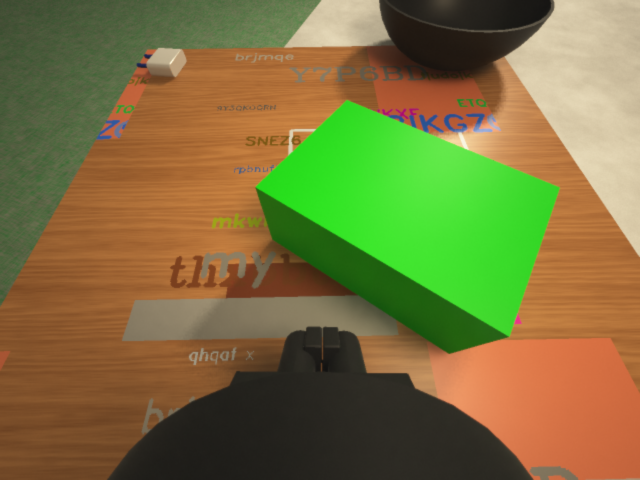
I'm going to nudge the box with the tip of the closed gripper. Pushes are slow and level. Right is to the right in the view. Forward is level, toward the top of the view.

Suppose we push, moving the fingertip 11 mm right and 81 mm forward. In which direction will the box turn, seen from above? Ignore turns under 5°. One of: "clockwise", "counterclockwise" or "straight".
clockwise

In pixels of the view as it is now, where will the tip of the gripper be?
(340, 195)

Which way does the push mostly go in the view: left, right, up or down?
up

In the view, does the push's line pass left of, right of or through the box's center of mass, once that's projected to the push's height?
Left of it

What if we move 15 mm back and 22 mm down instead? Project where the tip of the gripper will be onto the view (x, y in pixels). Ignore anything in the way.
(322, 390)

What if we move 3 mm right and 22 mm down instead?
(329, 354)

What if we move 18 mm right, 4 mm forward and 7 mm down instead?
(361, 340)
